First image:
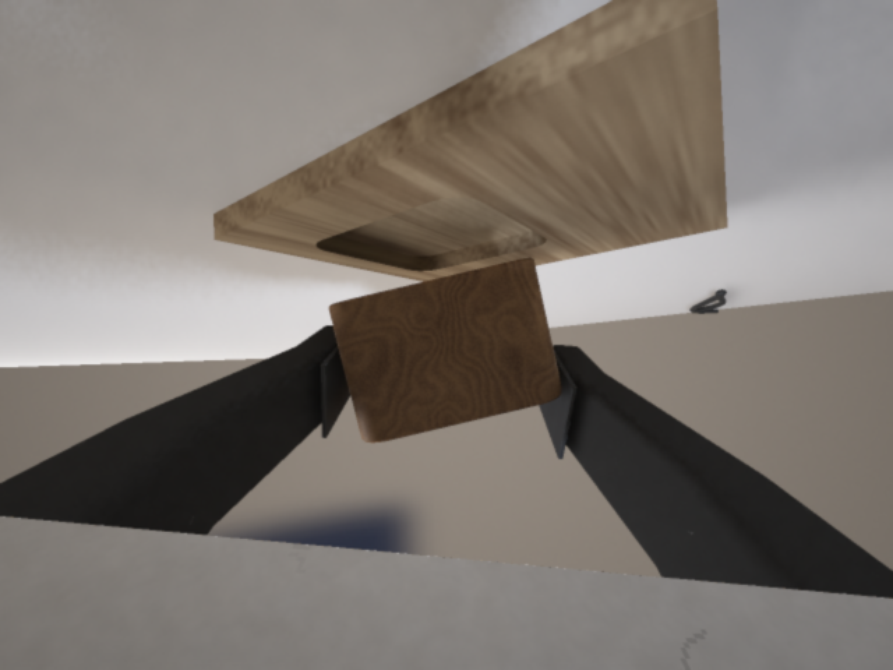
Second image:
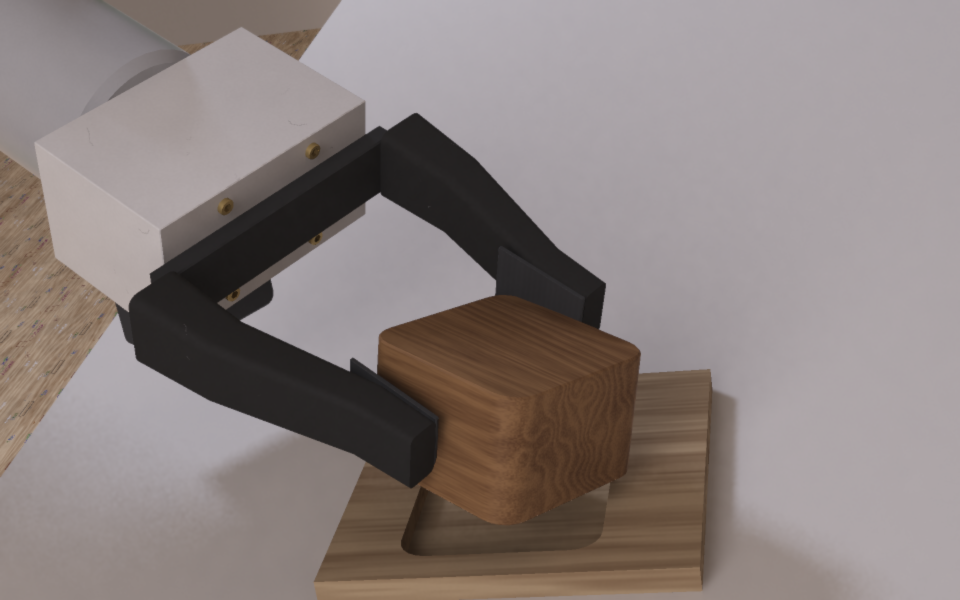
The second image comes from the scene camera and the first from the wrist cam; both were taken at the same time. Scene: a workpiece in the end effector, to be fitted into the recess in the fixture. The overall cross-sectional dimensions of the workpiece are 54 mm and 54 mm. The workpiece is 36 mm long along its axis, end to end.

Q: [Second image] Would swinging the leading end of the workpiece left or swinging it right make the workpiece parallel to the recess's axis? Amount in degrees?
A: 12° right
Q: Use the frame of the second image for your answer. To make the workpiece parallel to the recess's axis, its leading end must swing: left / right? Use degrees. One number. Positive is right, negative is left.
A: +12
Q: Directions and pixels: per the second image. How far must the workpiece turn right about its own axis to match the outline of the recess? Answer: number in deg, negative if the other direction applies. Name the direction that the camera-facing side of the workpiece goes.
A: +35
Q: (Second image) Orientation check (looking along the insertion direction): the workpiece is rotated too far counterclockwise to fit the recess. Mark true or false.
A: False
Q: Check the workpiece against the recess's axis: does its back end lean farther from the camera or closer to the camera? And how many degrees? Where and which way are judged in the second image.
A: 1° farther
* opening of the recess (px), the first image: [435, 244]
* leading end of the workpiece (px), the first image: [432, 285]
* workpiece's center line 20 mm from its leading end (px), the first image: [447, 349]
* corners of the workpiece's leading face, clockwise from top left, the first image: [322, 305], [537, 254], [502, 273], [363, 306]
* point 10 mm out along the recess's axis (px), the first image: [437, 276]
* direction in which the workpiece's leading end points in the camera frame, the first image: [-0.23, -0.97, -0.07]
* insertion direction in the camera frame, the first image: [-0.06, -1.00, 0.07]
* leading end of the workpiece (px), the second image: [500, 462]
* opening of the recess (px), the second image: [510, 498]
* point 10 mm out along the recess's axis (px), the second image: [505, 467]
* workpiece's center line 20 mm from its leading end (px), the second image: [505, 396]
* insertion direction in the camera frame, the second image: [0.14, 0.91, 0.39]
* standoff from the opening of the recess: 12.6 mm
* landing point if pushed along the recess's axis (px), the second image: [506, 502]
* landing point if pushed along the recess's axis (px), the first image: [429, 245]
